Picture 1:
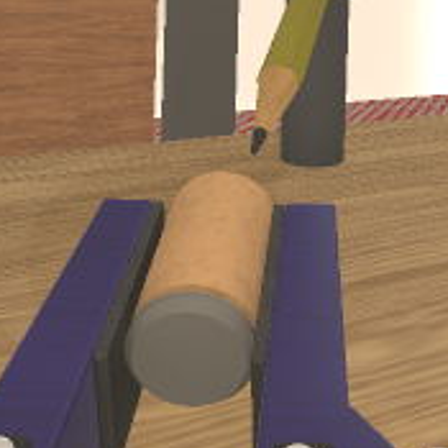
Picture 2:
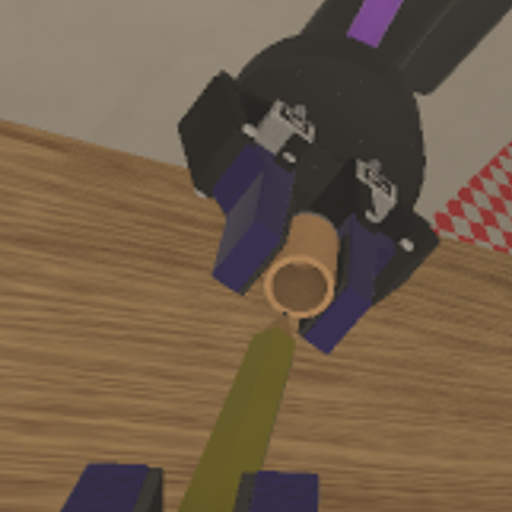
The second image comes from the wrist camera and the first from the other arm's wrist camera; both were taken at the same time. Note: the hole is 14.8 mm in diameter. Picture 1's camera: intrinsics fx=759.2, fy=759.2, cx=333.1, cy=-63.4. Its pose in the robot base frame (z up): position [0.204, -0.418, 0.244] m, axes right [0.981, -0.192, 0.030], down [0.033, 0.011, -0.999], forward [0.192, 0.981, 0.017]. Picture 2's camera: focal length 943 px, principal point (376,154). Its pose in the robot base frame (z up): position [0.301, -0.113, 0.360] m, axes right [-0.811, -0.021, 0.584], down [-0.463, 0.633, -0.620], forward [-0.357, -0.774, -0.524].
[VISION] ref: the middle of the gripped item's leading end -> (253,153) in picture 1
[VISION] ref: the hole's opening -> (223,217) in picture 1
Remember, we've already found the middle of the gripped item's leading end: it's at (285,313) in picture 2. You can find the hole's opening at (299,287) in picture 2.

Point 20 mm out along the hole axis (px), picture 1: (238,155)
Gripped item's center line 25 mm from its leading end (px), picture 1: (278,82)
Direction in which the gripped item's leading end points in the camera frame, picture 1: [-0.14, 0.39, -0.91]
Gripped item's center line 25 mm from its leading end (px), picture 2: (272,350)
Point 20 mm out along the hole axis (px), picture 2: (292,324)
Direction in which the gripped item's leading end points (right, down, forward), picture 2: [0.02, -0.15, 0.99]
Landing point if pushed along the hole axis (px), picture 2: (292,277)
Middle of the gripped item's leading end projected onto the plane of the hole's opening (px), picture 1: (240,213)
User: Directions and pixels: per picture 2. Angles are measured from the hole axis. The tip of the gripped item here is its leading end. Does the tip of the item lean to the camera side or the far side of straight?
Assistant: It leans to the far side, by 10°.
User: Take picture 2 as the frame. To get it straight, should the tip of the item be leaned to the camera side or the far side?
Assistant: Lean it 10° to the camera side.
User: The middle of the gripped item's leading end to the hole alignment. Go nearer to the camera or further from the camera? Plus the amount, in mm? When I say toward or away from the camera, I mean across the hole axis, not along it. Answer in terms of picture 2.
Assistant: Further, 2.3 mm
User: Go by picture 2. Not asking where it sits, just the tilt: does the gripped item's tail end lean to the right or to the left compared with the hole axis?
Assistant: Left
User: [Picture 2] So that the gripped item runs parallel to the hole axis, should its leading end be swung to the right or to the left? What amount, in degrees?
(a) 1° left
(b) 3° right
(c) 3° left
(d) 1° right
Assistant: c
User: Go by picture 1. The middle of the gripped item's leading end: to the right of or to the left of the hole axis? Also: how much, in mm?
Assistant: Right, 2.8 mm
